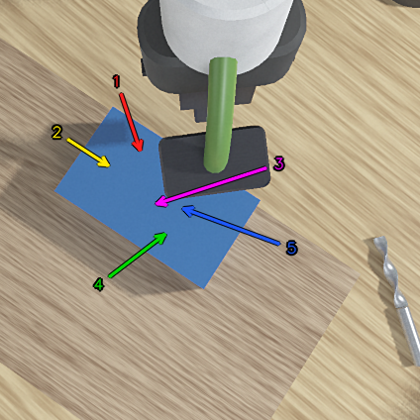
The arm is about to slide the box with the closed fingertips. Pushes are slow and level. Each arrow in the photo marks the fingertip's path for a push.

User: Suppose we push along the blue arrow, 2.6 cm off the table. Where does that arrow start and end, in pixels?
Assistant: From (278, 243) to (184, 208)

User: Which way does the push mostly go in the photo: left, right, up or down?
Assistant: left

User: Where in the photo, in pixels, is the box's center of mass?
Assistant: (158, 199)

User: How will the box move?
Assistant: It slides along with almost no turn.
